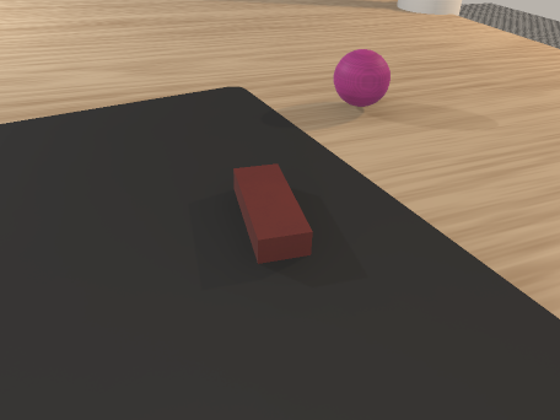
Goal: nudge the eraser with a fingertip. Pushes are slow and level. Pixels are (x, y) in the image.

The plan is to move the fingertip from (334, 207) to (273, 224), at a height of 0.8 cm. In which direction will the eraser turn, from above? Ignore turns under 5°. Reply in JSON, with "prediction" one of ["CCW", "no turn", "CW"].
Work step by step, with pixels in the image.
In the image, it goes mostly left.
The center of mass is at (268, 208).
The push's line passes below the center of mass.
Pushing left, below the center of mass, turns it clockwise.
Answer: {"prediction": "CW"}
